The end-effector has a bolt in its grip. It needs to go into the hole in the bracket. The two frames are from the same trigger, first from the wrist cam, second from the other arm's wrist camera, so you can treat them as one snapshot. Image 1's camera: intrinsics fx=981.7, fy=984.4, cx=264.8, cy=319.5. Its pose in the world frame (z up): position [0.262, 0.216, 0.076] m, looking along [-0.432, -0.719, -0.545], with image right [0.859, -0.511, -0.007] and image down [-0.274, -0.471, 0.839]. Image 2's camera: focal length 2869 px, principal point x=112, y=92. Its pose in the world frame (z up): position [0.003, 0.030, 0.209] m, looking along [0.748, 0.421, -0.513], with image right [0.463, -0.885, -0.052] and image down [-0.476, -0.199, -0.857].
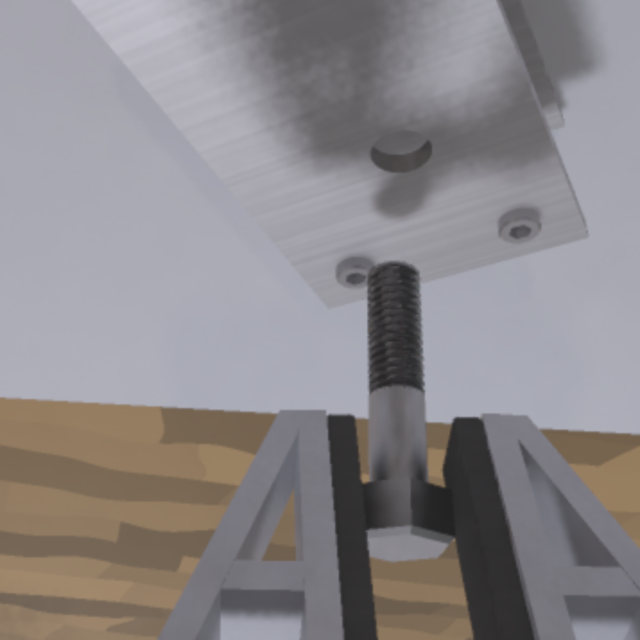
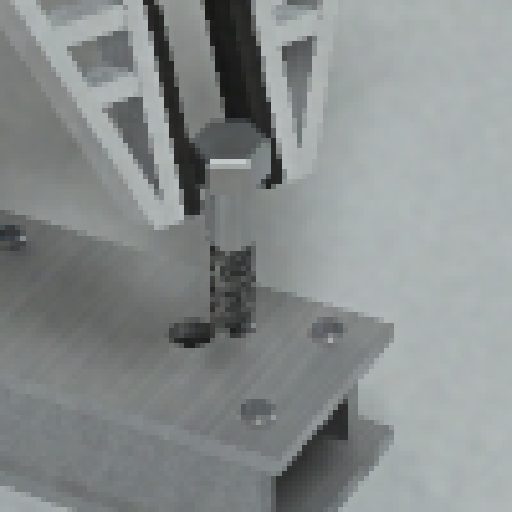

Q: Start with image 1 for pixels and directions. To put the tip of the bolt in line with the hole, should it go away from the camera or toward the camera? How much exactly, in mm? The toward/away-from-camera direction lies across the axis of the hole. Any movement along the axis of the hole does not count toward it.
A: Toward, 9 mm
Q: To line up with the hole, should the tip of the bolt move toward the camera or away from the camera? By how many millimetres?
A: Toward, 9 mm
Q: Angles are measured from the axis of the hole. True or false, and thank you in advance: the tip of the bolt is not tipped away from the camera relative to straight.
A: True
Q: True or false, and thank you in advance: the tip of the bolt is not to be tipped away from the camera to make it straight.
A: False
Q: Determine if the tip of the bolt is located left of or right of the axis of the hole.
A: Left
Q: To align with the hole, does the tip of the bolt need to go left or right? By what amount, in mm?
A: Right, 2 mm
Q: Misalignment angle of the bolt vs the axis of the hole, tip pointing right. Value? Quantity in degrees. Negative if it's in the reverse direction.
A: 3
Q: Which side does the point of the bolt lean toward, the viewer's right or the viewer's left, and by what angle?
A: The viewer's right, 3°
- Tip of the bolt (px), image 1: x=393, y=274
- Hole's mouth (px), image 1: x=401, y=152
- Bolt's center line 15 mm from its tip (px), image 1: x=397, y=425
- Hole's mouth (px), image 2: x=191, y=333
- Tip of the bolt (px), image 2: x=233, y=325
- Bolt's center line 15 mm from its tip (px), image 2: x=230, y=218
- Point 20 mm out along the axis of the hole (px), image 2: x=184, y=186
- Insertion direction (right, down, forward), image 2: [0.05, 0.86, 0.51]
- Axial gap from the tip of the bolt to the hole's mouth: 6 mm
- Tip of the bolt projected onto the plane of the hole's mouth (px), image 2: x=235, y=372
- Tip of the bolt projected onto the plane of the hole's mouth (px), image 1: x=389, y=218
